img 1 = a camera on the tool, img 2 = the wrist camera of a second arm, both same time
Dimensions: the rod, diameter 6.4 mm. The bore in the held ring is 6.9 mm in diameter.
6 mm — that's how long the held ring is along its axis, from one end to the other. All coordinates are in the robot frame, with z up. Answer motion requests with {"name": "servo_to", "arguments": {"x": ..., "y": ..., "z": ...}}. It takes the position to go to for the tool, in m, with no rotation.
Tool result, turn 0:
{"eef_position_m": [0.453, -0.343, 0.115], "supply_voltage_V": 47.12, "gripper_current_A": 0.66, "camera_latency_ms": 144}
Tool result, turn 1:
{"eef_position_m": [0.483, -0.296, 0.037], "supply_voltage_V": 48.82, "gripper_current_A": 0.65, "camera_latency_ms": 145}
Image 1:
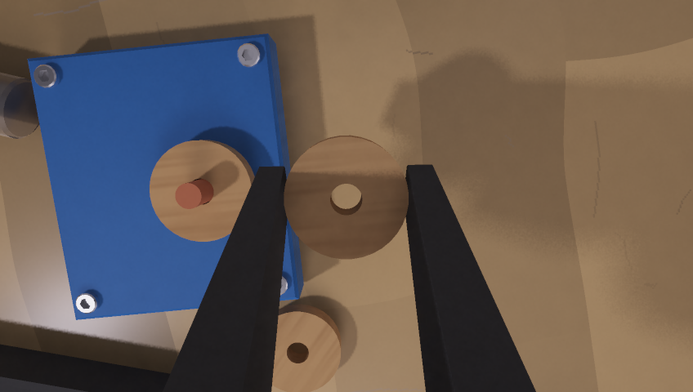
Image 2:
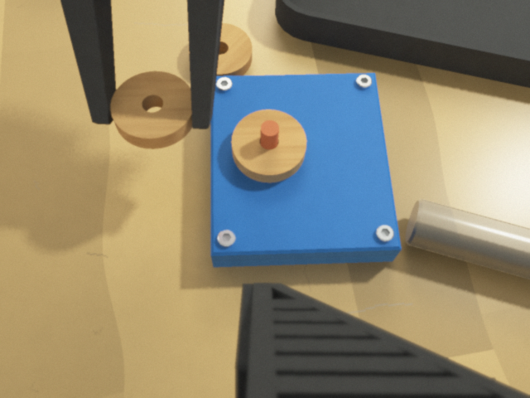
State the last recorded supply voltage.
48.82 V

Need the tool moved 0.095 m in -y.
{"name": "servo_to", "arguments": {"x": 0.483, "y": -0.391, "z": 0.037}}

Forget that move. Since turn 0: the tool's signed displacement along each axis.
[0.030, 0.047, -0.078]
